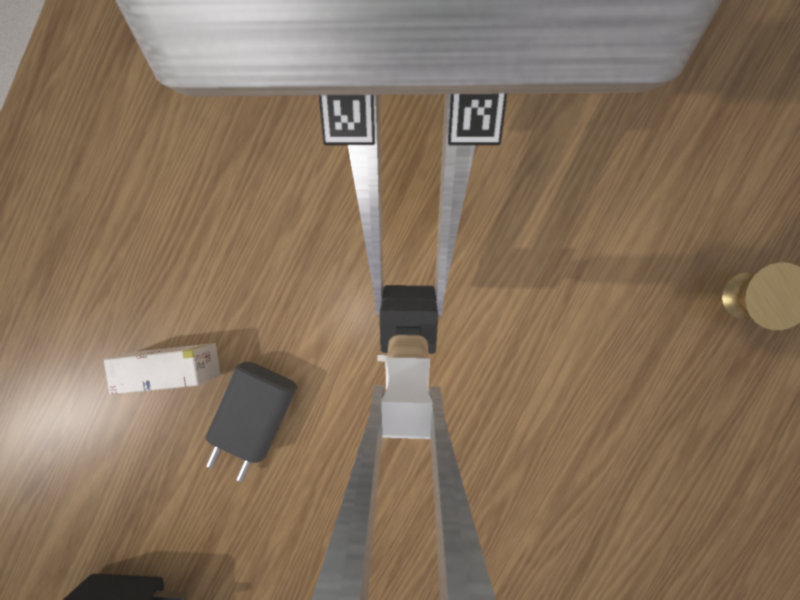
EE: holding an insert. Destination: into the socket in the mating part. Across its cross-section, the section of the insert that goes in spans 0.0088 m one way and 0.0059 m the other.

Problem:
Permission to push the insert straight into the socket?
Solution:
Yes. It's lined up and straight, so slide it straight in.

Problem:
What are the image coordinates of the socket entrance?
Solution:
(408,333)

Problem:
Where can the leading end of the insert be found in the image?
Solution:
(408,333)

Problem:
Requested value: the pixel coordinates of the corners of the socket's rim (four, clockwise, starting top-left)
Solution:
(396,326), (420,326), (420,340), (396,340)

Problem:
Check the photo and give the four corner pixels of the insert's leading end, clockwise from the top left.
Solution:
(397,327), (419,327), (418,340), (397,339)

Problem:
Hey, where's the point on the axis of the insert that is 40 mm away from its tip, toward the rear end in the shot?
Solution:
(406,407)

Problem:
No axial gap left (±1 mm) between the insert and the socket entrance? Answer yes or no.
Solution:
yes

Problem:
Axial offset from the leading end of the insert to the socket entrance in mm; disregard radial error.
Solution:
0.2 mm

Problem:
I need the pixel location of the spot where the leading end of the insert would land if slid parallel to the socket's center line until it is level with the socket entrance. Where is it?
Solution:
(408,333)
